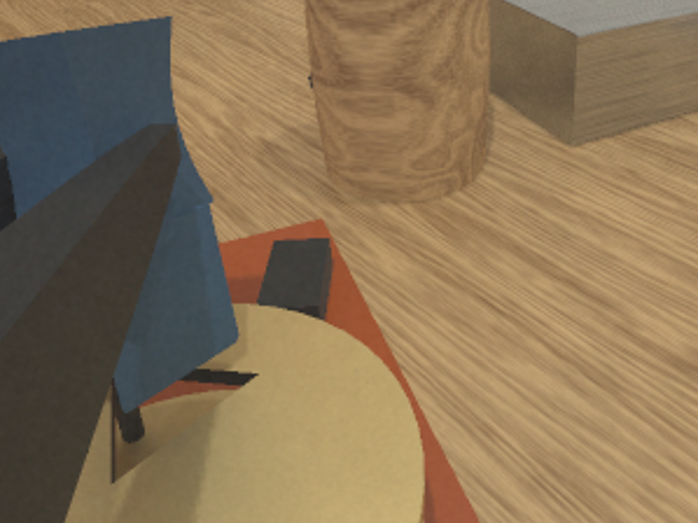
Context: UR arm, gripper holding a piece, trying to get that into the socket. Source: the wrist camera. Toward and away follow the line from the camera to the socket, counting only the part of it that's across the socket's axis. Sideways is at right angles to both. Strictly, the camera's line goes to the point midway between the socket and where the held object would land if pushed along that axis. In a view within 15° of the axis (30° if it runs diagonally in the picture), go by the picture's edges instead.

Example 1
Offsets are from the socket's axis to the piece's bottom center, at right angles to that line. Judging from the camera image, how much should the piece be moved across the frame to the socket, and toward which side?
1.0 mm toward the left
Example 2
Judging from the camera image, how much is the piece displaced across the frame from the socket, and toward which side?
1.0 mm toward the right
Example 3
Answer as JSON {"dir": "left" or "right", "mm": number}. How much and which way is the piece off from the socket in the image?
{"dir": "right", "mm": 1.0}
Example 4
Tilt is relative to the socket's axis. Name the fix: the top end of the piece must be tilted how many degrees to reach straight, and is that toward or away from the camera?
17 degrees toward the camera
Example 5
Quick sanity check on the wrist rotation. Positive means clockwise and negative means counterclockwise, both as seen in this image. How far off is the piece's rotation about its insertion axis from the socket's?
-8°
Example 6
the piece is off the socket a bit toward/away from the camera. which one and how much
away, 2.2 mm
